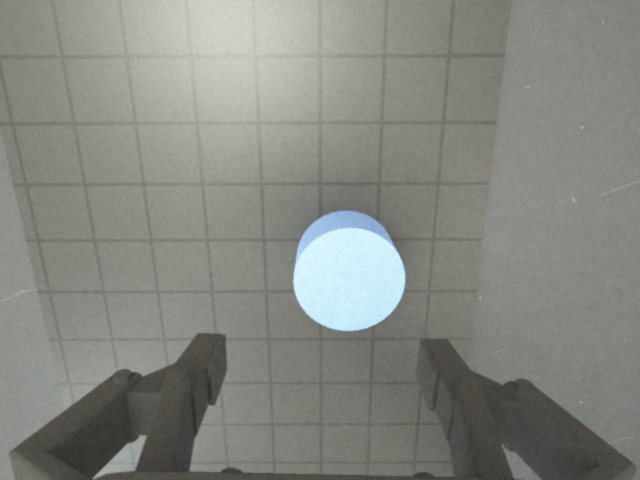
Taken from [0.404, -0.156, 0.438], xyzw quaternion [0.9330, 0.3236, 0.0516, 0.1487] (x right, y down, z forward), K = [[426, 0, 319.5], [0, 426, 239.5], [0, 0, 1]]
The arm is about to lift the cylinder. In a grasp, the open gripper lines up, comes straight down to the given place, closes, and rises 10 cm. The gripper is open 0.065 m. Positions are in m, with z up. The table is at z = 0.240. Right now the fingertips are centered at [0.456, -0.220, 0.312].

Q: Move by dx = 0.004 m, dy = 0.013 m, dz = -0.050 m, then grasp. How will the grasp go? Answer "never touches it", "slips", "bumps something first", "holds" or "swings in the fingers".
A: holds

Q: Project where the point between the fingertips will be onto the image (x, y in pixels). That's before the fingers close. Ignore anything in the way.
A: [345, 275]

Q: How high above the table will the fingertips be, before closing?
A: 0.022 m

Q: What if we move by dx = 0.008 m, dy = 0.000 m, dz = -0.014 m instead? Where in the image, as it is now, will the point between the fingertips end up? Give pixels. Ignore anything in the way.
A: [338, 344]

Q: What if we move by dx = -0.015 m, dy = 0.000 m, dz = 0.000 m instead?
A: [286, 329]

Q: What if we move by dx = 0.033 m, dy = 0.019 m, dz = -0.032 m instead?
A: [413, 322]

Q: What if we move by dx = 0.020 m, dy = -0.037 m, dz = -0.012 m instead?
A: [304, 427]

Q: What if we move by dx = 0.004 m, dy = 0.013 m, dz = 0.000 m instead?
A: [354, 334]

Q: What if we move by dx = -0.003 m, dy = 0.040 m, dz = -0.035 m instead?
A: [378, 231]

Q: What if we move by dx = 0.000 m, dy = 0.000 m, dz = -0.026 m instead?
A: [323, 318]

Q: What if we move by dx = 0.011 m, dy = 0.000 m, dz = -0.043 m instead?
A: [341, 313]
